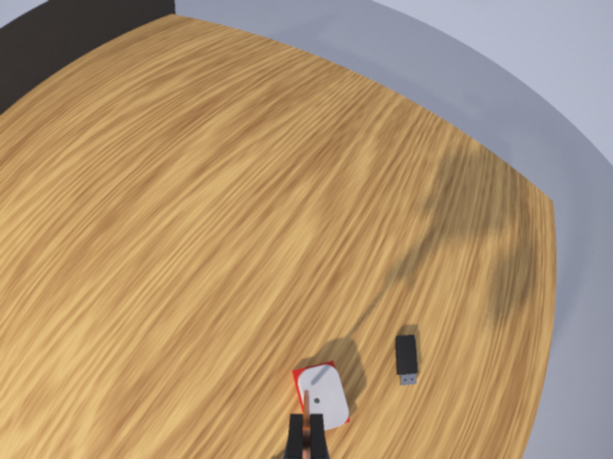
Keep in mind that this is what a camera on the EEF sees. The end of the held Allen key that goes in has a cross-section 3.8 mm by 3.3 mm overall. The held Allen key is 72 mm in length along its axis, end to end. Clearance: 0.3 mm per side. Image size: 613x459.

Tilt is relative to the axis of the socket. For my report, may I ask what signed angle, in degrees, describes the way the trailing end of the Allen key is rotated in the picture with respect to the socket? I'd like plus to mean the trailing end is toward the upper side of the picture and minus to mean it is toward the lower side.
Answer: -14°

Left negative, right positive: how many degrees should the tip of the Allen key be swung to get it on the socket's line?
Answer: -9°

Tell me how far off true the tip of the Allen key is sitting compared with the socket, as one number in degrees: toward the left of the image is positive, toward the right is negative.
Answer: -9°

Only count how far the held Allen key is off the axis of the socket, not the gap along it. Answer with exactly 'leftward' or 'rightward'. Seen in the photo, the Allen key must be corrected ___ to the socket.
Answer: rightward

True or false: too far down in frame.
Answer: False

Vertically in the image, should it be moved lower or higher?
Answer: Lower

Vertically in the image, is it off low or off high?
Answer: High
